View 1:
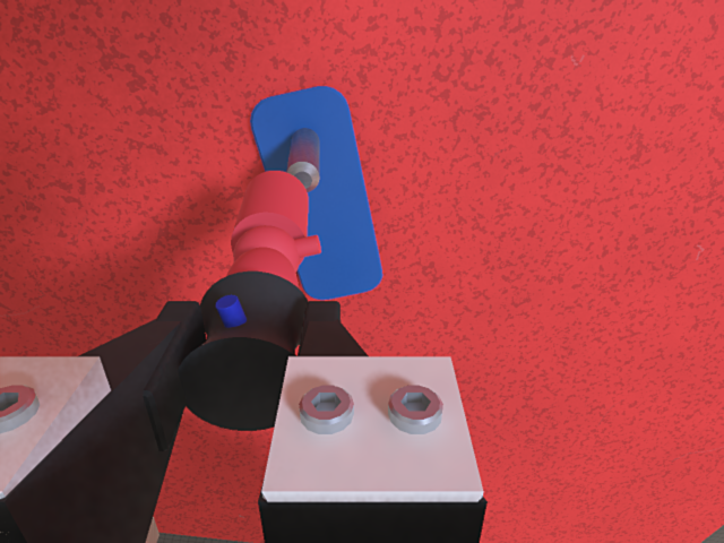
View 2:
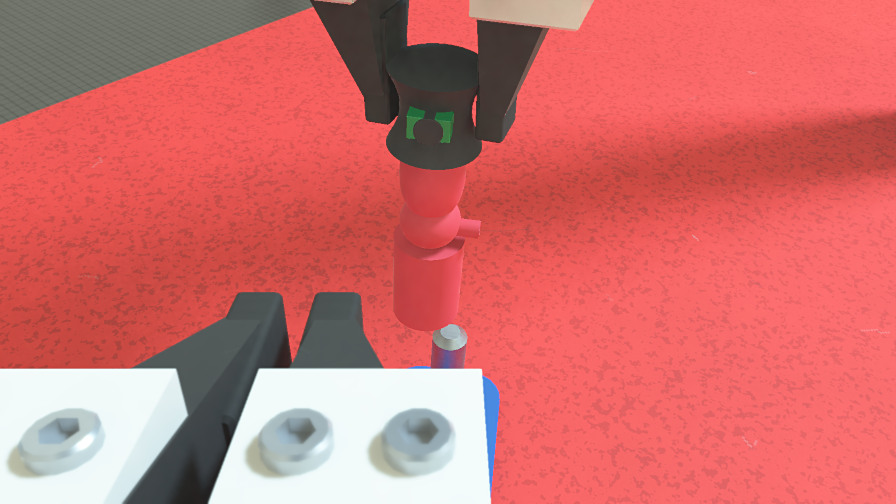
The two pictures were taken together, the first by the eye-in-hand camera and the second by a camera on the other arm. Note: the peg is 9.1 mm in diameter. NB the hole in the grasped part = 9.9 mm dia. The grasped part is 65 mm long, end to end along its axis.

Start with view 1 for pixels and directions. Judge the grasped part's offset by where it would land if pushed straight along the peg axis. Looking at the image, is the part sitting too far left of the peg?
Yes
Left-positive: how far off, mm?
6 mm
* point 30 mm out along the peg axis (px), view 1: [298, 233]
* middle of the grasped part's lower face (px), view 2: [425, 307]
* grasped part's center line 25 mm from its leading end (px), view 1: [268, 249]
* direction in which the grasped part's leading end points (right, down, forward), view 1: [-0.07, -0.55, 0.83]
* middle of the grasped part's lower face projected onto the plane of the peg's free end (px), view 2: [424, 329]
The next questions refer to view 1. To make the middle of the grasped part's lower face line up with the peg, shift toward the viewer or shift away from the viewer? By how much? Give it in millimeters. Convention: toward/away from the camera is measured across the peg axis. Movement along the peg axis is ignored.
3 mm toward
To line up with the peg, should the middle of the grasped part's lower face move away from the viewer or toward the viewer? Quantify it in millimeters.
3 mm toward
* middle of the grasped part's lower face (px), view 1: [276, 199]
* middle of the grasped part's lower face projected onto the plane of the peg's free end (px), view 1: [279, 187]
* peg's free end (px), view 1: [302, 180]
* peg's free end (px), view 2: [450, 331]
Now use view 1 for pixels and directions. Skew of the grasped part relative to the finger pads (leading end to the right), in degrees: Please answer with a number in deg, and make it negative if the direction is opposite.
-4
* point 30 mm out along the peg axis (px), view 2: [458, 244]
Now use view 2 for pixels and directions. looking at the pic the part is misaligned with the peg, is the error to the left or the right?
to the left
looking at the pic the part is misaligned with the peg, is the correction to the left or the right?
to the right
